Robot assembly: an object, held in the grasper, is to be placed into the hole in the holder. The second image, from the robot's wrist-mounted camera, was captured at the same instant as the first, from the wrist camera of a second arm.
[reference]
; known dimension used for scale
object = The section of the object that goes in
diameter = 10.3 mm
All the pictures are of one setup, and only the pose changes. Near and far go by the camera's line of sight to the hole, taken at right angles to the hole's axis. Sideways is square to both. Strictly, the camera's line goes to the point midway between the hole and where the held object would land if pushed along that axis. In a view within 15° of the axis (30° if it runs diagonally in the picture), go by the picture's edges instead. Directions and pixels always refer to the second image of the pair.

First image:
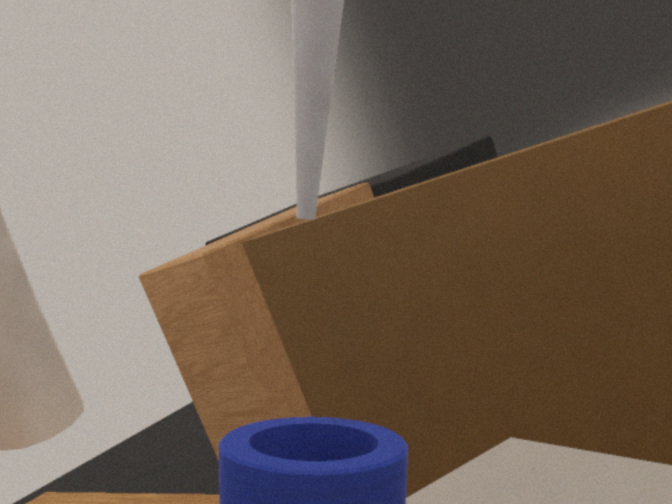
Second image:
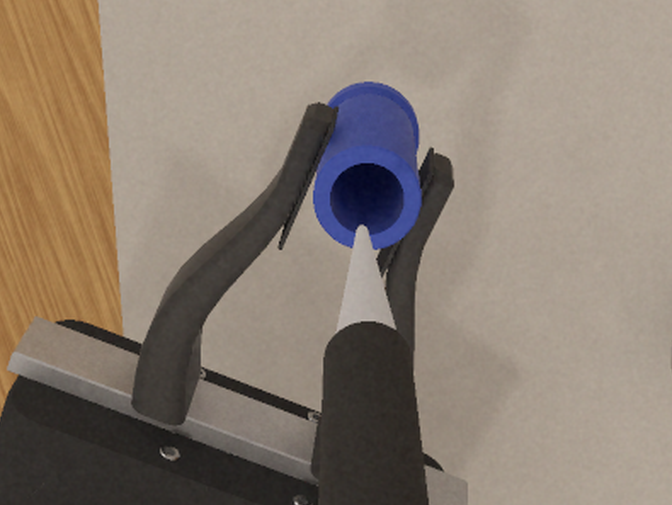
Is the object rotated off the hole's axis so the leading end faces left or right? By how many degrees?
left, 2 deg
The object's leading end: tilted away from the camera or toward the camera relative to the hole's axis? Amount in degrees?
toward, 3 deg
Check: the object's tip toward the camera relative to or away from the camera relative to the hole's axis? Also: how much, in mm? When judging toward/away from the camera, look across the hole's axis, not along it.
toward, 1.4 mm

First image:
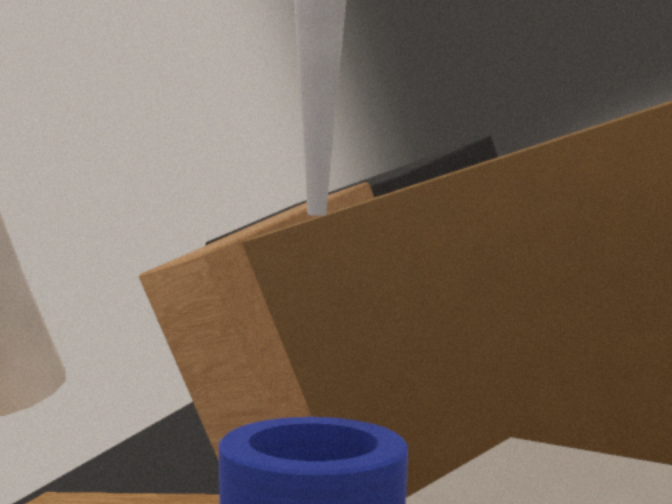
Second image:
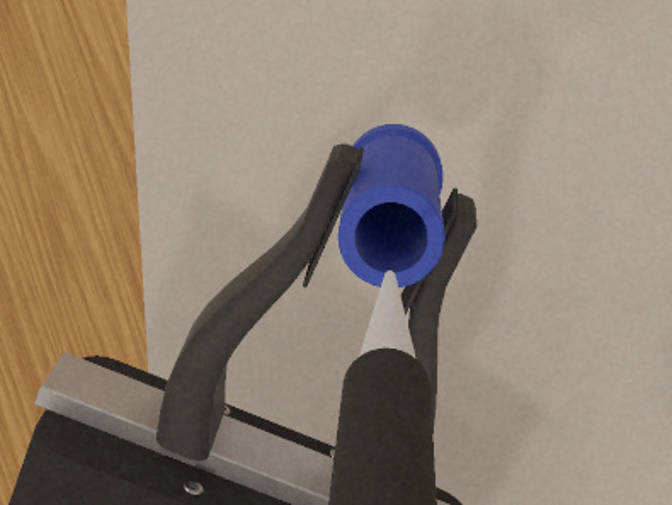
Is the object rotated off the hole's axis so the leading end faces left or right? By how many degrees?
0 deg
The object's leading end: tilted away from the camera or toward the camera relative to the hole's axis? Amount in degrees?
0 deg
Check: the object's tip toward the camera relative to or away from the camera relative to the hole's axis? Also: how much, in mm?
0.0 mm

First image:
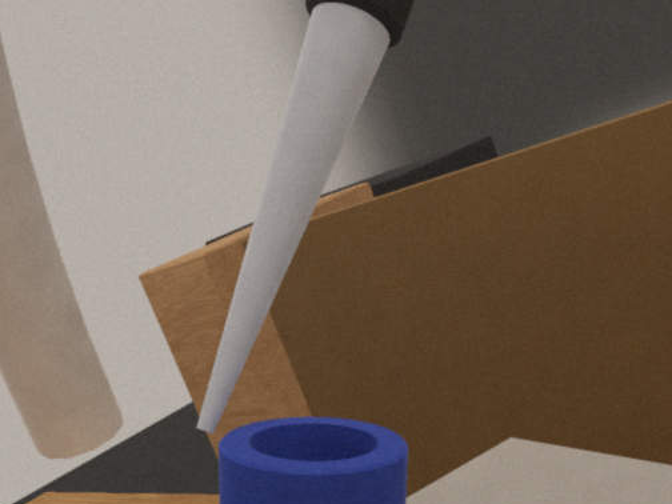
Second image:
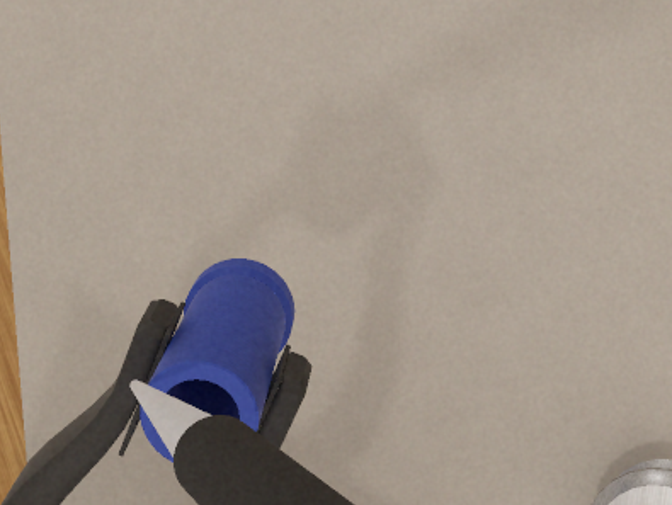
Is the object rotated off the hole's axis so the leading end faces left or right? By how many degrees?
left, 17 deg
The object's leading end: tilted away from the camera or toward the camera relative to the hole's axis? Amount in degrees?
away, 21 deg
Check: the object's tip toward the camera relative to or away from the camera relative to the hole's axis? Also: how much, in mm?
toward, 0.9 mm
